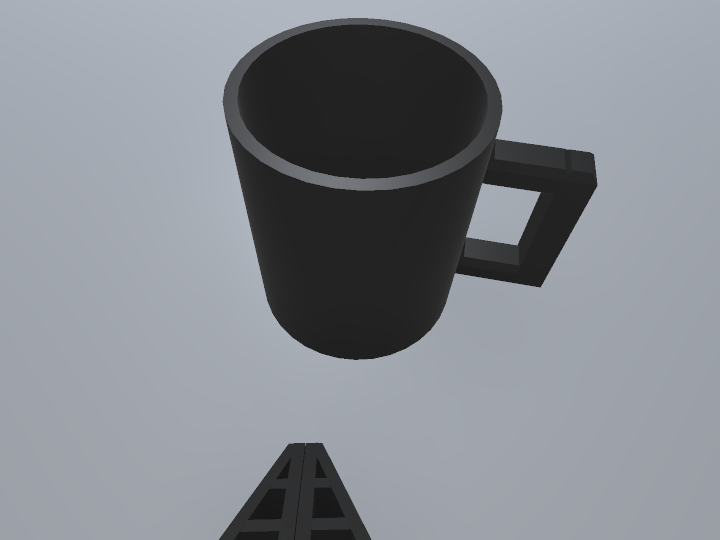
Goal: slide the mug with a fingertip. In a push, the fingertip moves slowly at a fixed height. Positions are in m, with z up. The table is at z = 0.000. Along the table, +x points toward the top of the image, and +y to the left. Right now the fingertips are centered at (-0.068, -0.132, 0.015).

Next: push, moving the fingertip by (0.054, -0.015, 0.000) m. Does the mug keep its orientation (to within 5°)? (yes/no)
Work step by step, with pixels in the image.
The push goes from (306, 462) to (361, 295).
In the image, it goes mostly up.
The center of mass is at (378, 217). Projected to the push's height, it's at (375, 254).
The push's line passes through the center of mass.
Pushing up, through the center of mass, slides it with almost no turn.
Answer: yes
